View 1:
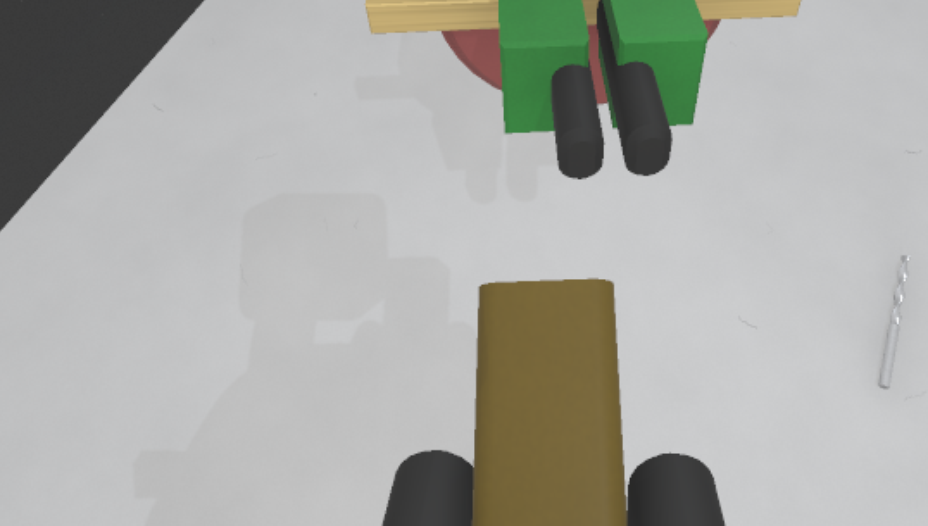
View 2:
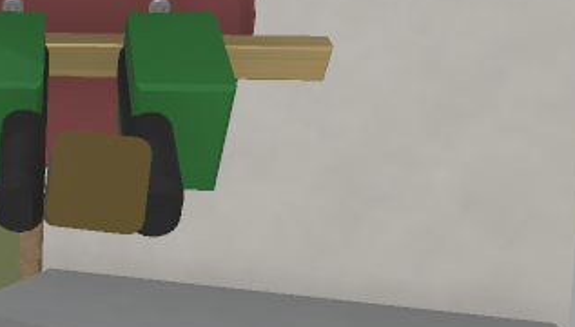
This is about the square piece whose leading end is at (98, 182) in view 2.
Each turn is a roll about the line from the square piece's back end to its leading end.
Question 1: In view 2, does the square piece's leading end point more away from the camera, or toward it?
Toward
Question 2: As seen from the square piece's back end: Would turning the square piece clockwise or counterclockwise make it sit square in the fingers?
Clockwise
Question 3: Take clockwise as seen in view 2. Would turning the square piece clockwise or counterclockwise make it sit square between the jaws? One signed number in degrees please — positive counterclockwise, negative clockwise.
+5
